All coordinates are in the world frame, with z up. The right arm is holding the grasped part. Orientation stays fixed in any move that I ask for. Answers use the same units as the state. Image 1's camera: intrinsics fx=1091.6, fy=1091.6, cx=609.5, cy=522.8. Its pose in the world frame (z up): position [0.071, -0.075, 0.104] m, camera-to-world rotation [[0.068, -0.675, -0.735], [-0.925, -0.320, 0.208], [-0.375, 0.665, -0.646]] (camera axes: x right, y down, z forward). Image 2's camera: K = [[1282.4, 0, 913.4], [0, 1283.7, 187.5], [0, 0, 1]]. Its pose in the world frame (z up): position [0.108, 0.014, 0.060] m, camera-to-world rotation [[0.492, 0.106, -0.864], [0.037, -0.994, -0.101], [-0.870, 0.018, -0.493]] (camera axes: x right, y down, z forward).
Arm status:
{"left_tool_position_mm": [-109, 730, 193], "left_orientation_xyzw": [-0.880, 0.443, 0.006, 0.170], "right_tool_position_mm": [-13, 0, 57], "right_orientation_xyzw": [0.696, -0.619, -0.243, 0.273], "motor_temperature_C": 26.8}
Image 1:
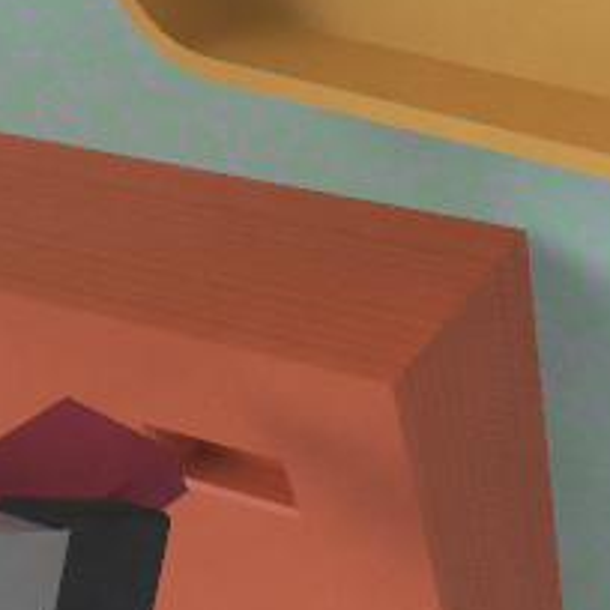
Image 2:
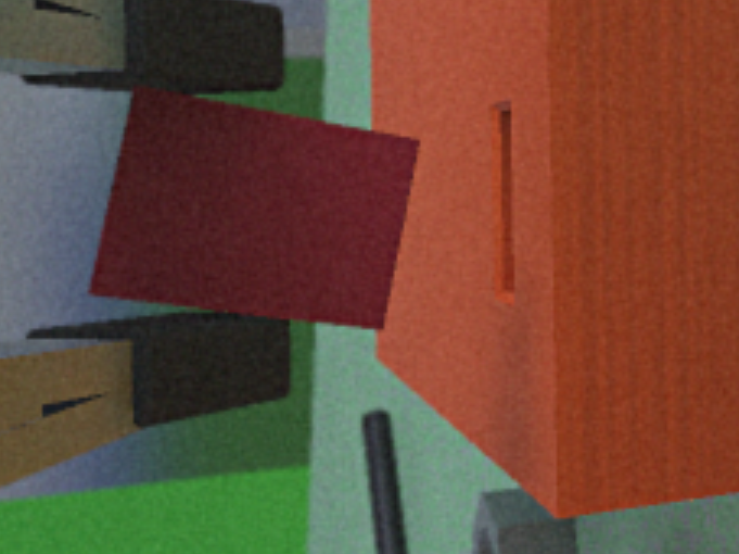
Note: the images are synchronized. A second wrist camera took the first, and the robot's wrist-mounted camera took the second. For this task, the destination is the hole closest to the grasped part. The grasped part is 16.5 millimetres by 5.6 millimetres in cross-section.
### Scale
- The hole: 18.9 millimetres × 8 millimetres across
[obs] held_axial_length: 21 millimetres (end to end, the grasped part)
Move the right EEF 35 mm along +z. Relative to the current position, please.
[0, 0, 35]
